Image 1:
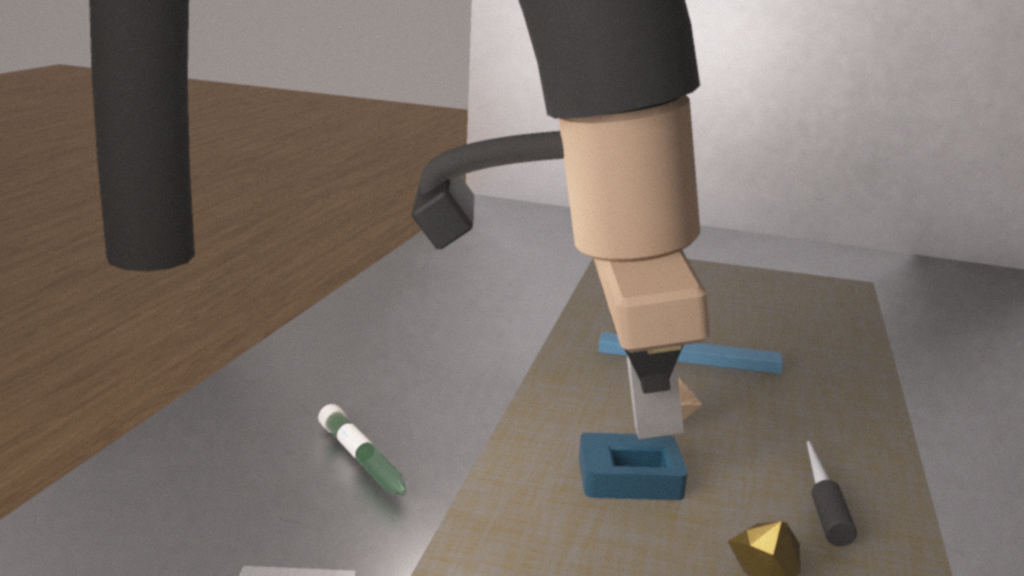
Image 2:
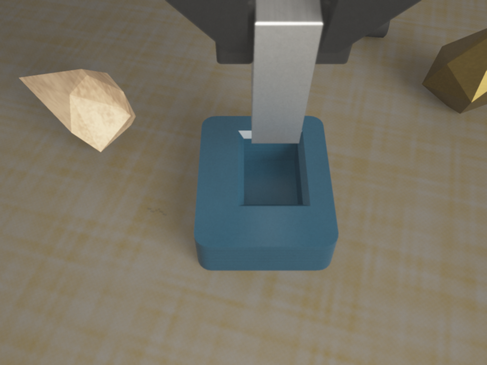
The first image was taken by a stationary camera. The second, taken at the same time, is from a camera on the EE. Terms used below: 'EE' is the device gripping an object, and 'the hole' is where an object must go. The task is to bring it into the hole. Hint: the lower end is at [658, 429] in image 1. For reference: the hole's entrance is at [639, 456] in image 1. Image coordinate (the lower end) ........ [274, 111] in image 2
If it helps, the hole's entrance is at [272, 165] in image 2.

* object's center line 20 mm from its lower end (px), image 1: [655, 397]
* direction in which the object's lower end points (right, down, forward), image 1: [0.15, 0.92, 0.36]
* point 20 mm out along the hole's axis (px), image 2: [274, 124]
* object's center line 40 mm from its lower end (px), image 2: [283, 16]
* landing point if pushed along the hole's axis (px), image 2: [271, 146]
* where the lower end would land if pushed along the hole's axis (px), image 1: [655, 456]
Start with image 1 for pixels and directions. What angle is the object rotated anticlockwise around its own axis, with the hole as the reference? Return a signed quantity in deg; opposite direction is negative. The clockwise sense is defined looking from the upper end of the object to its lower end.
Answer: 0
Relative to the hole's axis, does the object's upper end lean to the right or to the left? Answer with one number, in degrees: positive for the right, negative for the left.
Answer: -11
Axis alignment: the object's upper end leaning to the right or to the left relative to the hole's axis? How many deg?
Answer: left, 11 degrees
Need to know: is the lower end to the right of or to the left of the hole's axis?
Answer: right
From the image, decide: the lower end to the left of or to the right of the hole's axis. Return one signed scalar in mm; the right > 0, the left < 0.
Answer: 8.6
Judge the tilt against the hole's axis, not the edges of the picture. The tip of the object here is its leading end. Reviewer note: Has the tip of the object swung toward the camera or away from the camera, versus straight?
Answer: The tip has swung 3° away from the camera.
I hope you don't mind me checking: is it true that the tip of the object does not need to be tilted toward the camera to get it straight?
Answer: No
